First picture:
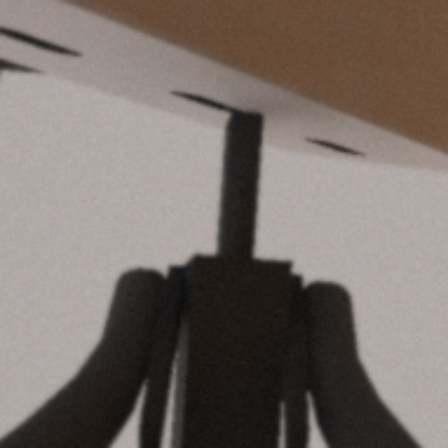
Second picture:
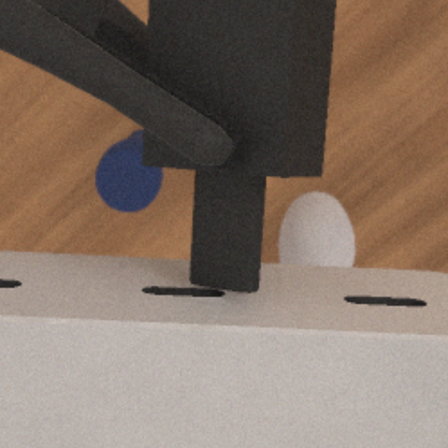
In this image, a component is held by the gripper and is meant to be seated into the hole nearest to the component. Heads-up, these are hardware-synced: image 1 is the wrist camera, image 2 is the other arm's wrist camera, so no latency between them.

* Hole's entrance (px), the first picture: (209, 103)
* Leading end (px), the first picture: (244, 119)
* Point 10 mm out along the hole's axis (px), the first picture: (193, 193)
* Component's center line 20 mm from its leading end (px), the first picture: (231, 296)
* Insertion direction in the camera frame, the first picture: [0.17, -0.98, -0.02]
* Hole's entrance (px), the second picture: (183, 291)
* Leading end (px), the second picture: (223, 287)
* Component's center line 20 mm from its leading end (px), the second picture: (232, 144)
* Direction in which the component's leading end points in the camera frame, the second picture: [-0.05, 0.97, 0.24]
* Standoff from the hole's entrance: 0.6 mm
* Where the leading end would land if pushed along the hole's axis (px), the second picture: (223, 291)
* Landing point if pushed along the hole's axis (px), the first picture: (245, 113)
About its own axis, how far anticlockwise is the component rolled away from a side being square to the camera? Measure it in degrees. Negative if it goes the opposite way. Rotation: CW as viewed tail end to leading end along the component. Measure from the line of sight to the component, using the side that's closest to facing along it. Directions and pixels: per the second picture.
-35
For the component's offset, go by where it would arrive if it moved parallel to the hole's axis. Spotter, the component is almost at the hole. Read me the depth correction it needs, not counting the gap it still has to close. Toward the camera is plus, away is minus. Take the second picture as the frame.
+1.3 mm
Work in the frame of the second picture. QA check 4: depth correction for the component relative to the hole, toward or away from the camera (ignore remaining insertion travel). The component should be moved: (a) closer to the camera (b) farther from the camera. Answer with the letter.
a
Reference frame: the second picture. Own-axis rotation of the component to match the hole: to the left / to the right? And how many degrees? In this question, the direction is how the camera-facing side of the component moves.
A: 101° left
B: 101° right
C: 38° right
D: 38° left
C
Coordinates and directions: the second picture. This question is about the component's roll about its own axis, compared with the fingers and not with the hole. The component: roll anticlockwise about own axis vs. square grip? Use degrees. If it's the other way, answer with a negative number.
-5
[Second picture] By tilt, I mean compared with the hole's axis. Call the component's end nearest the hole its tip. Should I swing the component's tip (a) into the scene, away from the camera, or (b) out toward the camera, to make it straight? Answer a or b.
a
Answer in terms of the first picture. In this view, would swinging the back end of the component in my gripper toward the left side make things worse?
No
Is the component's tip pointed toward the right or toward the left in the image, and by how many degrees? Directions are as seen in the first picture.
Toward the left, 6°
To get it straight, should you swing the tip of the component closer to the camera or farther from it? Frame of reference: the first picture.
closer
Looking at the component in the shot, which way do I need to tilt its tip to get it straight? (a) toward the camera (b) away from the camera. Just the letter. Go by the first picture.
a
